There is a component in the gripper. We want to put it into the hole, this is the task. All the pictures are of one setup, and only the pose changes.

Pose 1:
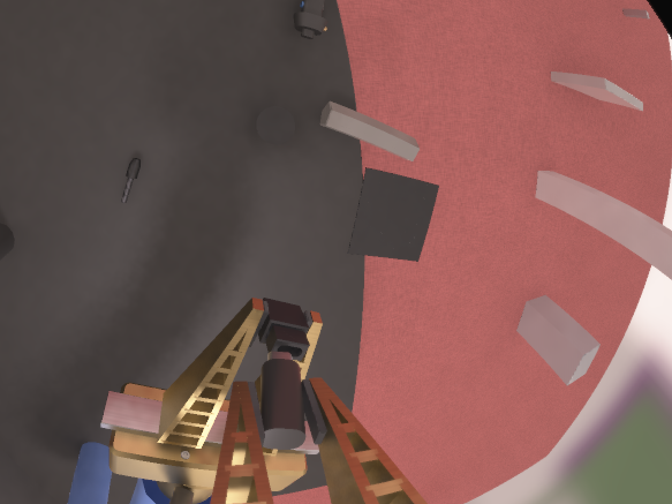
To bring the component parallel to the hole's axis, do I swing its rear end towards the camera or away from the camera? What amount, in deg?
0°
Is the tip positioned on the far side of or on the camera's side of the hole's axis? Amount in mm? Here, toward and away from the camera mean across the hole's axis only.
Camera's side, 2.4 mm
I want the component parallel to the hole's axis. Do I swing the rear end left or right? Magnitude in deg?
Right, 9°
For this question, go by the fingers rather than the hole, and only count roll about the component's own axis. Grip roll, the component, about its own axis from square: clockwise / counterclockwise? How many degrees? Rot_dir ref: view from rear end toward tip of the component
0°
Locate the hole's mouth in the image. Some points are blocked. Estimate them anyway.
[289, 351]

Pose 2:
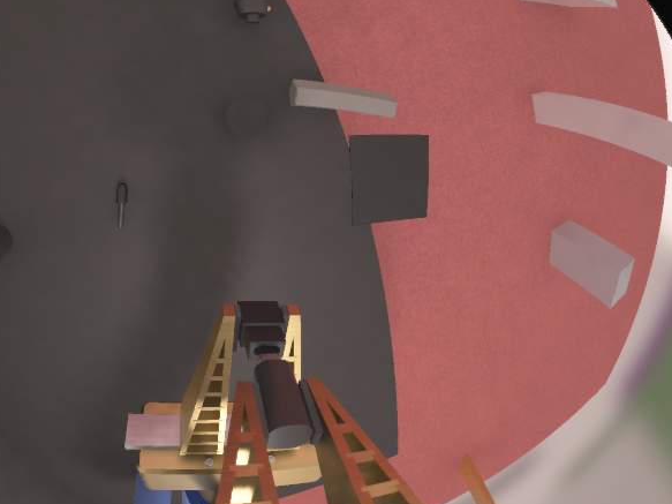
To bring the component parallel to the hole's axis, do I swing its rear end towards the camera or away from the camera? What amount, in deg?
0°
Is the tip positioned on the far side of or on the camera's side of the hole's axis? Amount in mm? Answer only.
0.0 mm
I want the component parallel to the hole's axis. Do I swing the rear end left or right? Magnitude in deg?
0°
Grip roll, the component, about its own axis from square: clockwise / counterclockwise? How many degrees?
0°
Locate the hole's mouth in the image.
[266, 351]

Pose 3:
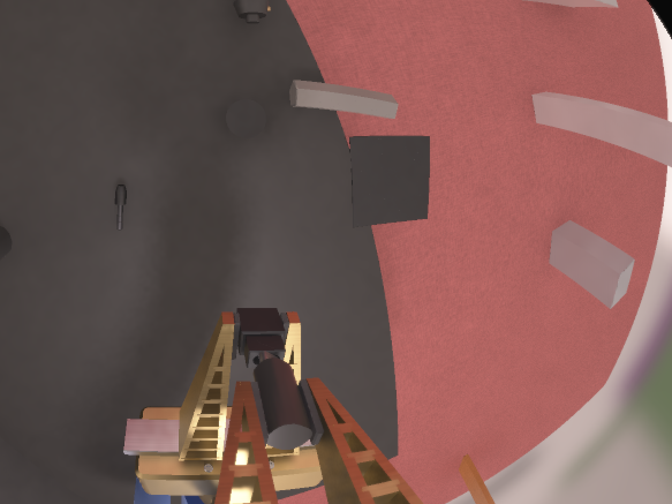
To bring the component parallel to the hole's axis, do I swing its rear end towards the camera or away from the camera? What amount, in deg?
0°
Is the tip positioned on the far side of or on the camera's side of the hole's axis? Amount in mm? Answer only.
Camera's side, 1.1 mm
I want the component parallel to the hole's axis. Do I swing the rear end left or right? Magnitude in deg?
0°
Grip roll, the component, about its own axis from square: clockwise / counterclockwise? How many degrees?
Clockwise, 32°
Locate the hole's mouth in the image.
[266, 359]

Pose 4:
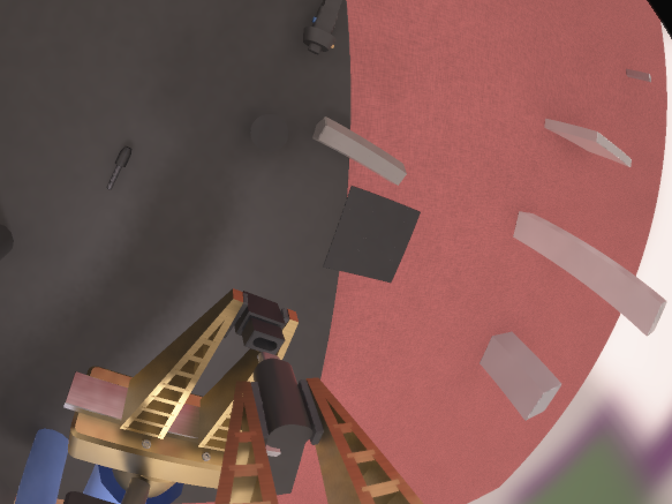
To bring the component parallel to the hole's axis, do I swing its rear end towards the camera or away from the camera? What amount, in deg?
0°
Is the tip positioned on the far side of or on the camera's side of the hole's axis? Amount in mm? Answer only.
0.0 mm
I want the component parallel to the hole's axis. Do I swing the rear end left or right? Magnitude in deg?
0°
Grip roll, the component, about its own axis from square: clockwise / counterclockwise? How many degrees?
Clockwise, 22°
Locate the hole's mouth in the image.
[265, 344]
